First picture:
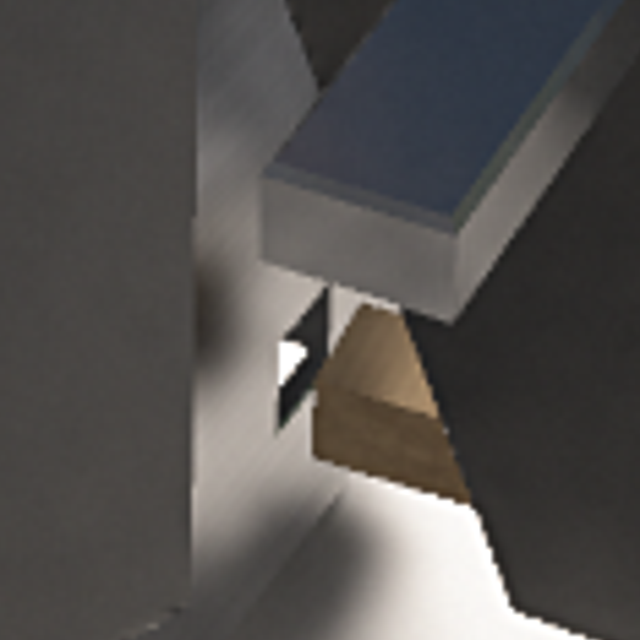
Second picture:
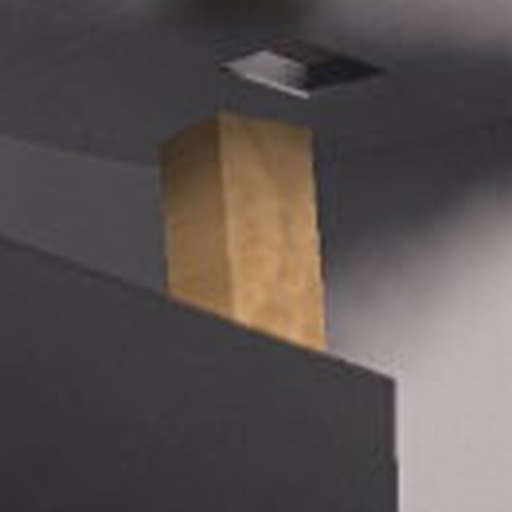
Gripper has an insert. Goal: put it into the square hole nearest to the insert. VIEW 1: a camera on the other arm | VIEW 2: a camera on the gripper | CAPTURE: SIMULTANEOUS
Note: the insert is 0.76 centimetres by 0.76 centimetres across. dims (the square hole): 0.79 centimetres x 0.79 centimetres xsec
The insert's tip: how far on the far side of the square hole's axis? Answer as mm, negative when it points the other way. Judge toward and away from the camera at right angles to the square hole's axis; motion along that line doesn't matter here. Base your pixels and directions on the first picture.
-4.9

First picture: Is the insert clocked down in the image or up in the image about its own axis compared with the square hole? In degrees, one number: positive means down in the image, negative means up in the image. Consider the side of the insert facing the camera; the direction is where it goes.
5.6

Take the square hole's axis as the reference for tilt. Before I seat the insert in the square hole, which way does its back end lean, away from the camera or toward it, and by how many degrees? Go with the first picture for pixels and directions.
Away from the camera, by 4.6 degrees.
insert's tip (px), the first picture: (335,380)
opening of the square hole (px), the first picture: (306,354)
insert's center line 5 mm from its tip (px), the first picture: (409,402)
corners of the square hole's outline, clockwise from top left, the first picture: (335,276), (331,365), (278,432), (281,343)
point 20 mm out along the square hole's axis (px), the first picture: (592,445)
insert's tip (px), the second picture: (233,135)
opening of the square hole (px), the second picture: (303,70)
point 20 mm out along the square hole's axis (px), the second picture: (303,367)
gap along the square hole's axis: 4.1 mm
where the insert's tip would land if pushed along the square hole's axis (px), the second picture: (233,74)
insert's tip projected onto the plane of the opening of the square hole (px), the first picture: (278,361)
